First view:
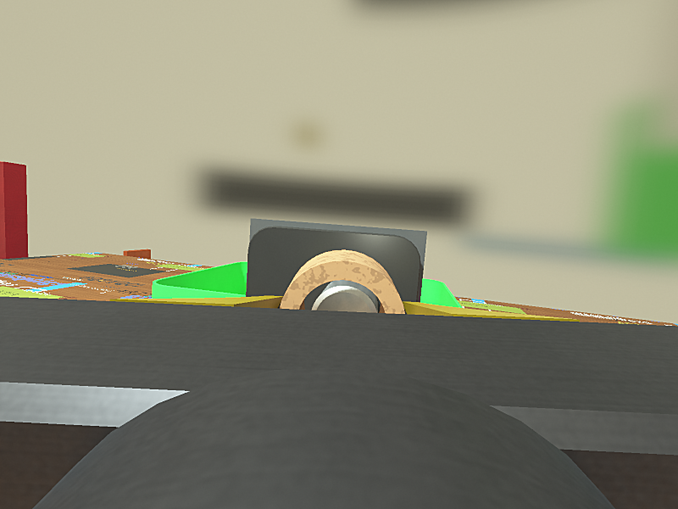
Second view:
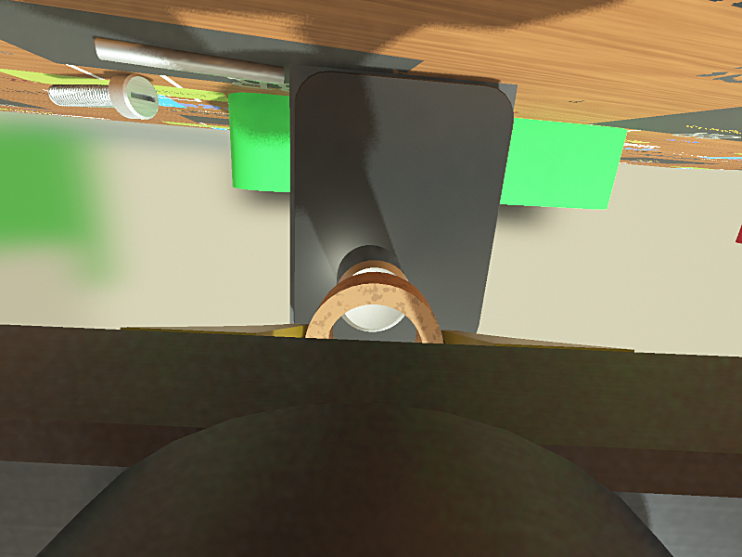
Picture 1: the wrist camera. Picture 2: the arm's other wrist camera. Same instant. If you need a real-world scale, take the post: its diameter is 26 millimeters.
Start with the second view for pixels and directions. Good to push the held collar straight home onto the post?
Not yet. Tilt the held collar's back end 3.8° to the right and 7.0° further from the camera, pivoting on its leading end. Shift the held collar 1.5 mm to the right and 8.1 mm nearer to the camera. Then guide it straight on.
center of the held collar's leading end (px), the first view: [342, 303]
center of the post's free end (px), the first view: [343, 320]
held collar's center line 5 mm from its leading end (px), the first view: [342, 308]
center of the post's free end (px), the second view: [373, 299]
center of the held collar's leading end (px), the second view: [374, 330]
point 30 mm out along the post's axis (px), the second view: [382, 341]
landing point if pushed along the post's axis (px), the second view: [373, 322]
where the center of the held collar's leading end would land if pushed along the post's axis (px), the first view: [344, 299]
